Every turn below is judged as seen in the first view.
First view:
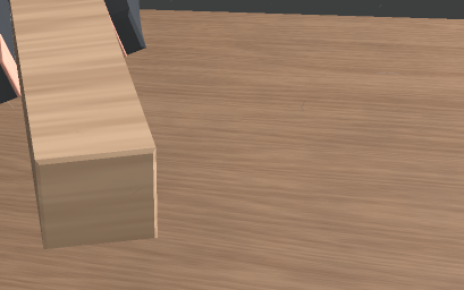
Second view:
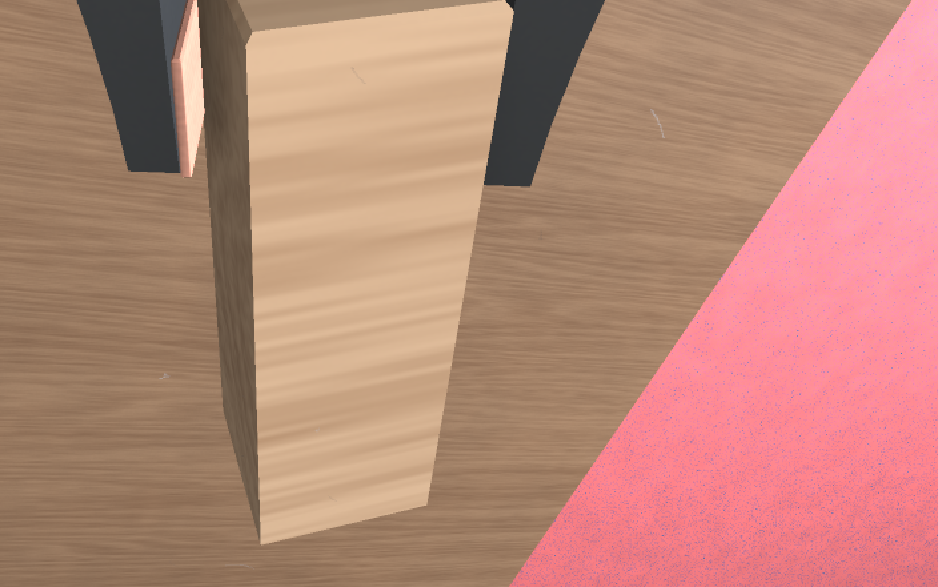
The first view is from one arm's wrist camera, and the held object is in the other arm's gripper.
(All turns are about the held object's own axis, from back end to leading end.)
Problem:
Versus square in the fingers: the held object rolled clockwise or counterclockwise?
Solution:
Clockwise
